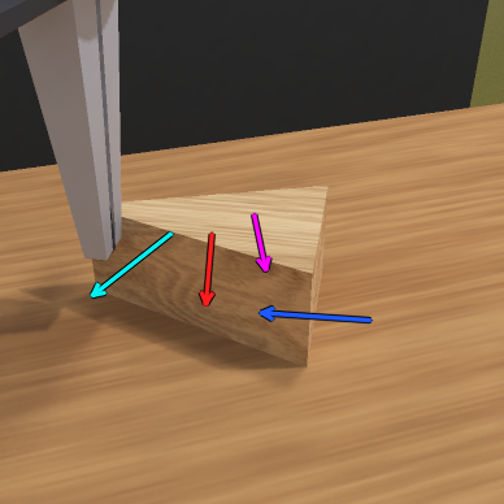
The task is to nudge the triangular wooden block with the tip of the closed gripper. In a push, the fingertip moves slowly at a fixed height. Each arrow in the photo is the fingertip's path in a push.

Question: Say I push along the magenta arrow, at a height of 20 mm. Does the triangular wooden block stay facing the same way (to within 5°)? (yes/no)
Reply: no
